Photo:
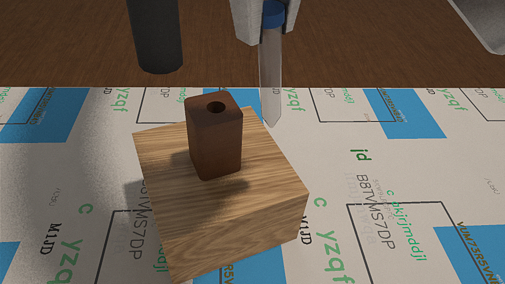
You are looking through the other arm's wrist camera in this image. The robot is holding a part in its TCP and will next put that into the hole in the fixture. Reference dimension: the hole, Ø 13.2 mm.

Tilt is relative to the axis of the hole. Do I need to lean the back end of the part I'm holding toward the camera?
No.
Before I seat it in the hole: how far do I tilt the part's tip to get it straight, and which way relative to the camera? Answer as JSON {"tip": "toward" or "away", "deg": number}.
{"tip": "toward", "deg": 6}
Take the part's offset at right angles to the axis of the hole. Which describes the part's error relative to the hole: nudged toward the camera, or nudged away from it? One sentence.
It's nudged toward the camera.
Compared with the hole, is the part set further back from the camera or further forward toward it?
Further forward
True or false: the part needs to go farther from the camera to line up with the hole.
True
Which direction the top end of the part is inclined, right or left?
It is inclined to the left.
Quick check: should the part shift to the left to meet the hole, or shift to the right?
It should shift to the left.
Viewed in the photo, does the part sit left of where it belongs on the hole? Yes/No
No
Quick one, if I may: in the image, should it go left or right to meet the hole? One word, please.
left
